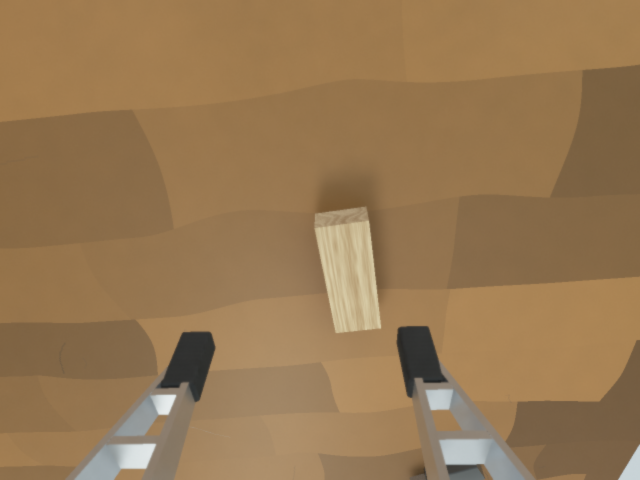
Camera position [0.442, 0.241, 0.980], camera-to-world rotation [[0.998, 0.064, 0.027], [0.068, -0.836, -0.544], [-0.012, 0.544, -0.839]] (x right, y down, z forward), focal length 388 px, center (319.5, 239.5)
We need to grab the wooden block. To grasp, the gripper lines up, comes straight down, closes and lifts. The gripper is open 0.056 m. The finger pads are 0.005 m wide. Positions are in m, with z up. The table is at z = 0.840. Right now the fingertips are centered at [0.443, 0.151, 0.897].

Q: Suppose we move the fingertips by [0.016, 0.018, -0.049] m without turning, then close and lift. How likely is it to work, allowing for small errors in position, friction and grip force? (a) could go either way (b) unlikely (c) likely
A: a
